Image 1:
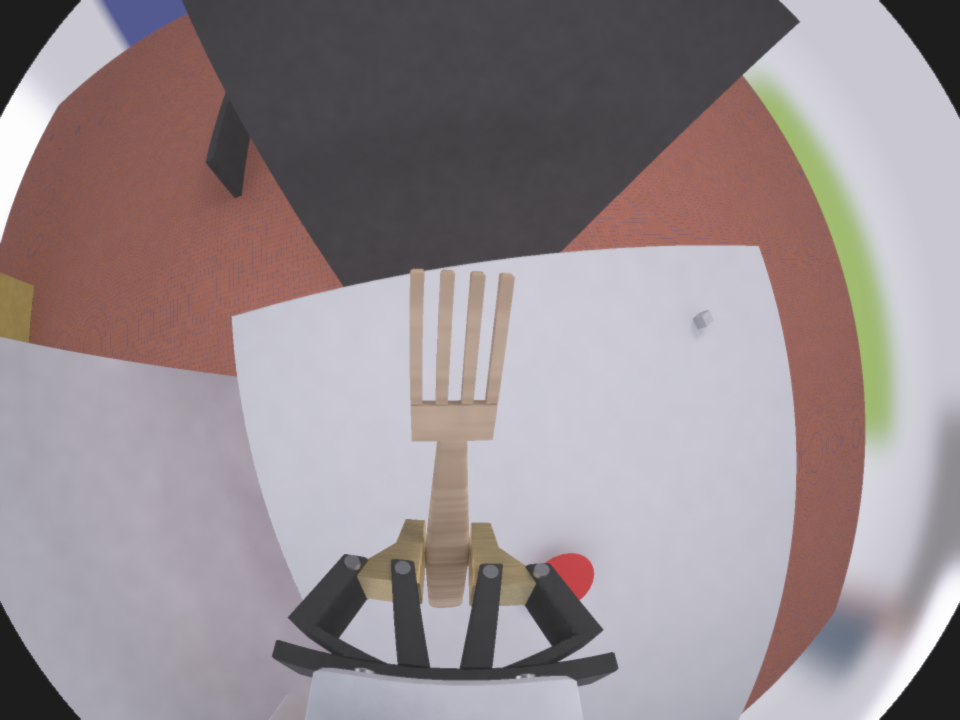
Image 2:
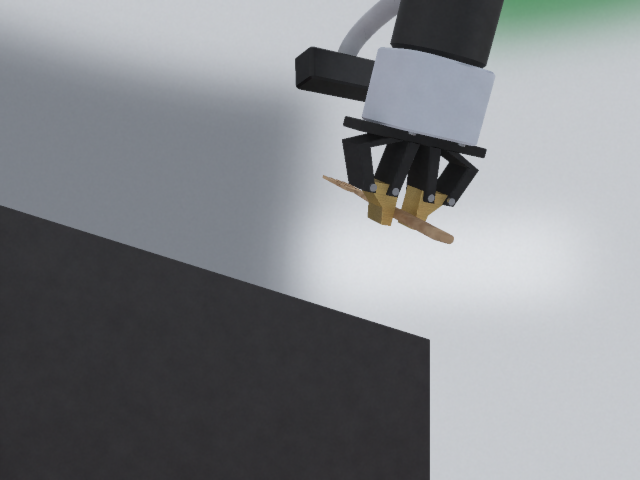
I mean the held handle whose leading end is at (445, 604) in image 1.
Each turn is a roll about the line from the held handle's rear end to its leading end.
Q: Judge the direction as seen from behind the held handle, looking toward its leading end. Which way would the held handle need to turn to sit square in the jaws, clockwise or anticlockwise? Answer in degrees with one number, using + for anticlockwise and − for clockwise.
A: -6

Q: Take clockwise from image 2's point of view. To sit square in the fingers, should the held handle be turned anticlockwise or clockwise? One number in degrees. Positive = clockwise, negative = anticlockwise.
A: -6

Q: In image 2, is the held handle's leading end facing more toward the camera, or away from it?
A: toward

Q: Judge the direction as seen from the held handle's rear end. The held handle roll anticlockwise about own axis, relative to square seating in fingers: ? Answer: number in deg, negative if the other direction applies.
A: 6

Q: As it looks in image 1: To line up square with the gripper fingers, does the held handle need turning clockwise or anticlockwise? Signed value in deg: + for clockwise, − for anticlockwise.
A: 6
